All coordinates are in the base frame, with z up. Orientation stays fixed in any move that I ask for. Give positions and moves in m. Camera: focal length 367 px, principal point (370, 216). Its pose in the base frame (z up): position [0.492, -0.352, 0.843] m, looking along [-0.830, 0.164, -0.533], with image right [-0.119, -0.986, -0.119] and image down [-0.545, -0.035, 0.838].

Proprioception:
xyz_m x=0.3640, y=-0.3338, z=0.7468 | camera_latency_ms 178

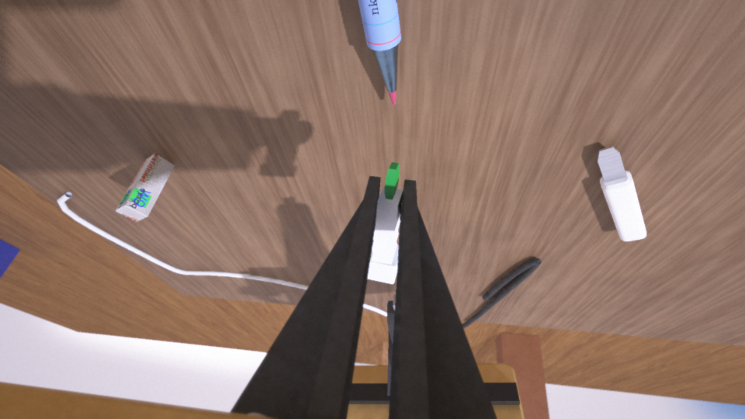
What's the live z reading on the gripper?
0.7468
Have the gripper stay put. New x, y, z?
x=0.3640, y=-0.3338, z=0.7468
